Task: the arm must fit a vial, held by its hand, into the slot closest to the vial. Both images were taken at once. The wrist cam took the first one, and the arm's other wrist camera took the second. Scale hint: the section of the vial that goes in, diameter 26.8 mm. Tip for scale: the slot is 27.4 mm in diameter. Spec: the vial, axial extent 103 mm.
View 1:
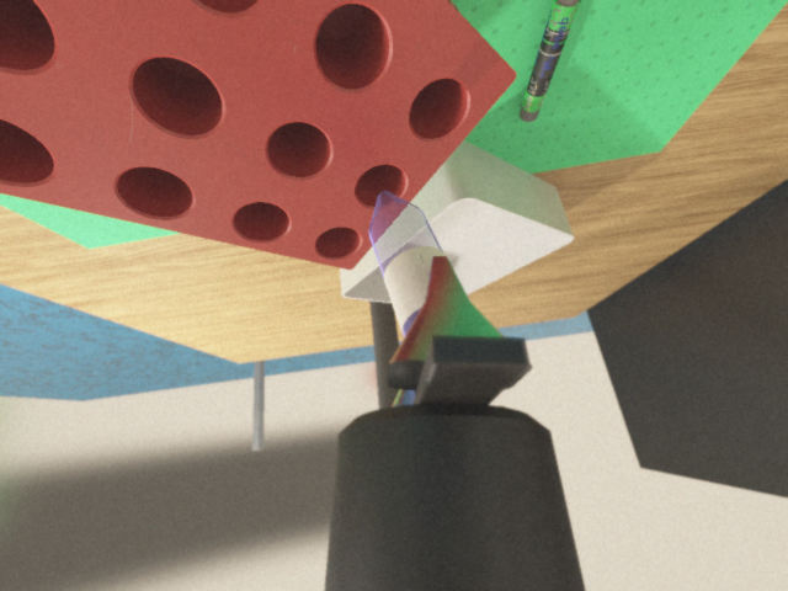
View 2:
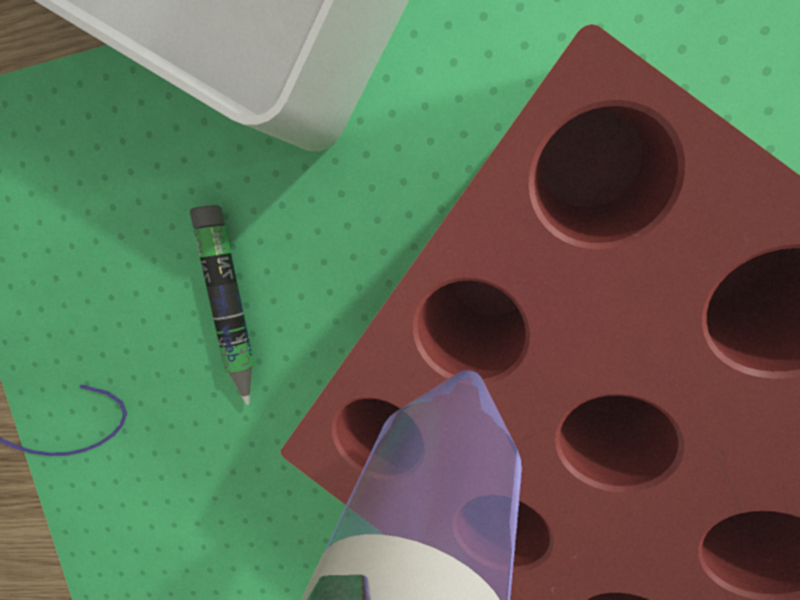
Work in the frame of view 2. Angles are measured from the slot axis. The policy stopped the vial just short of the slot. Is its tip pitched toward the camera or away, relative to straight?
Its tip is pitched toward the camera.

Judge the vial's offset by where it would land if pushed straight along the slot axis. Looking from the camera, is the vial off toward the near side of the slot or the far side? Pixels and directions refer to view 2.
Far side

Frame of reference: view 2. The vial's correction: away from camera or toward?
Toward the camera.

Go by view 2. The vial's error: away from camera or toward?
Away from the camera.

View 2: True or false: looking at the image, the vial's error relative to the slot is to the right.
True

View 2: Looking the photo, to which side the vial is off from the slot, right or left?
Right

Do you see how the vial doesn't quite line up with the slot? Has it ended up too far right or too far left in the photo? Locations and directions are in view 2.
It's ended up too far right.

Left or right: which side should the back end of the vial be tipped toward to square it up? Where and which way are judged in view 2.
Left
